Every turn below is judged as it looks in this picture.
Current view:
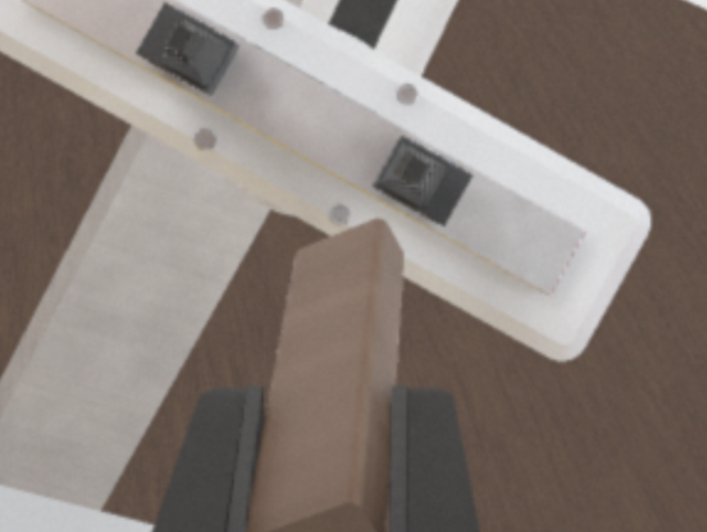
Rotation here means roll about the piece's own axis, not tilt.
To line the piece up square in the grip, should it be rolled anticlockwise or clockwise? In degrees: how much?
clockwise, 26°

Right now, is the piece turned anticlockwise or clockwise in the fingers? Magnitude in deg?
anticlockwise, 26°
